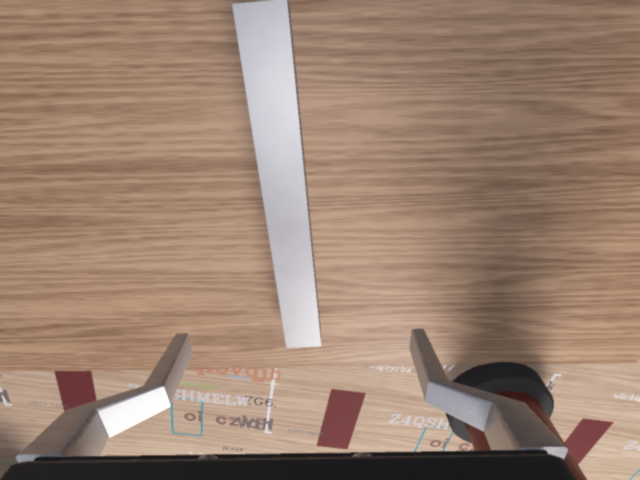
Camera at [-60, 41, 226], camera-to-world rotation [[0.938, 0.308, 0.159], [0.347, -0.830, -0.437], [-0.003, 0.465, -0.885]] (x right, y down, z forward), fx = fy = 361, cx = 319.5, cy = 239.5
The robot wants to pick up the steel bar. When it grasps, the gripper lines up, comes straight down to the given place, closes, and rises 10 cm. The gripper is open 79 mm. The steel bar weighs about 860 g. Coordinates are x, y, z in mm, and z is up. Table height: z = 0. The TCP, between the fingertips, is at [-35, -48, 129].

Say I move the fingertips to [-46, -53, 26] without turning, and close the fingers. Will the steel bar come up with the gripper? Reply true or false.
false
